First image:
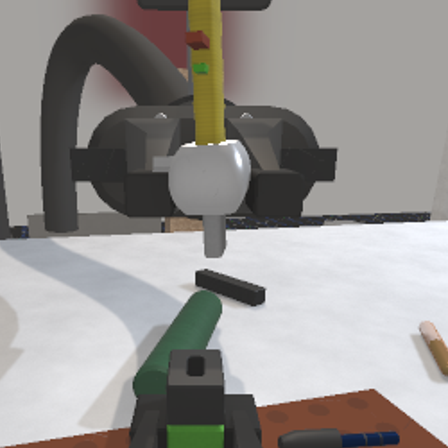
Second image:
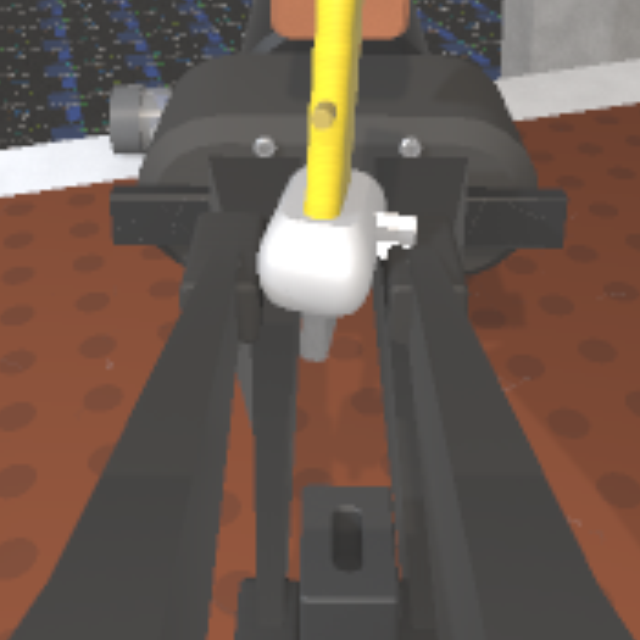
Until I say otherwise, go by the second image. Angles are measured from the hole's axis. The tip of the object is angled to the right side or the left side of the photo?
It is angled to the left side.

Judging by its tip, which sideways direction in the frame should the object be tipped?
Right

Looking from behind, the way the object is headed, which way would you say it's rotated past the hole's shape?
Clockwise.

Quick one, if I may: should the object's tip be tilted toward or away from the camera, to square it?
Away

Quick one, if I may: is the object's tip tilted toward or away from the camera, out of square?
Toward

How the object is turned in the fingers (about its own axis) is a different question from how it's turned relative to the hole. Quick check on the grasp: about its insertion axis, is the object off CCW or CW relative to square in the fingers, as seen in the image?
CW

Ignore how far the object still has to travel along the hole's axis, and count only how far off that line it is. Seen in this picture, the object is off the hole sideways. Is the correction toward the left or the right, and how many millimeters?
Toward the right, 3.9 mm

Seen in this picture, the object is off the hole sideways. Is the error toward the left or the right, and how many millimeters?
Toward the left, 3.9 mm

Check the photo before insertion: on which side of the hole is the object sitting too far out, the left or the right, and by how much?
The left, 3.9 mm

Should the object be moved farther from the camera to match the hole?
No

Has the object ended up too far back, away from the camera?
Yes
